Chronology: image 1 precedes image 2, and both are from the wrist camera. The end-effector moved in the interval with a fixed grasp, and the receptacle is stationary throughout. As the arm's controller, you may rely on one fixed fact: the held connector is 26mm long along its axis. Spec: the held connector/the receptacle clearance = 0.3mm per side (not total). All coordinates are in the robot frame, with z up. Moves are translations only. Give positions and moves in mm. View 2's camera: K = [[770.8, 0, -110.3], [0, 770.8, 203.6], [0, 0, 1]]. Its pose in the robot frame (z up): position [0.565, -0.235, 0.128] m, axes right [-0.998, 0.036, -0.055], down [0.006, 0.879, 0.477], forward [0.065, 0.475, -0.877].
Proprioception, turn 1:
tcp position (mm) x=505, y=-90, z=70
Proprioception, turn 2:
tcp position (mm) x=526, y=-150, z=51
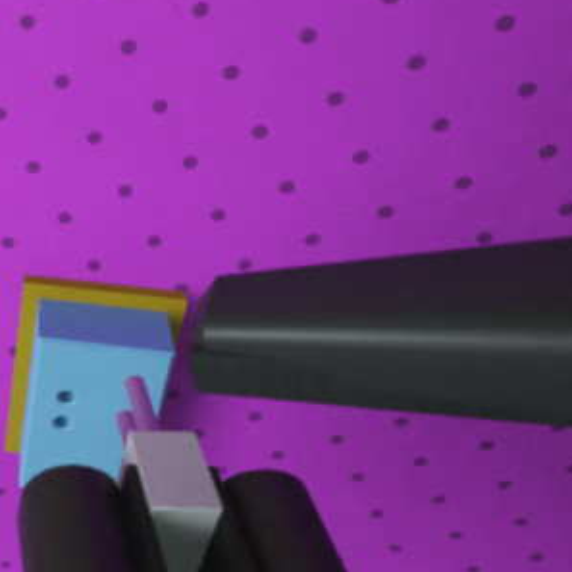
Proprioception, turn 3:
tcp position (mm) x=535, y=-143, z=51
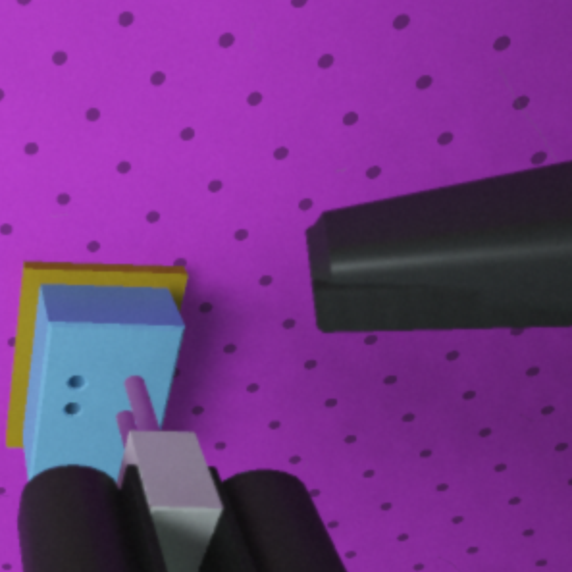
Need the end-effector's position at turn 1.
x=505, y=-90, z=70

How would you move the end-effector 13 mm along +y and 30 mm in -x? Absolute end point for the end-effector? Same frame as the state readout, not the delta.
x=505, y=-130, z=51

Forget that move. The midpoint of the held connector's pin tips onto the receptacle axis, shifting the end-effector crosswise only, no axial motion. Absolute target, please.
x=535, y=-107, z=51
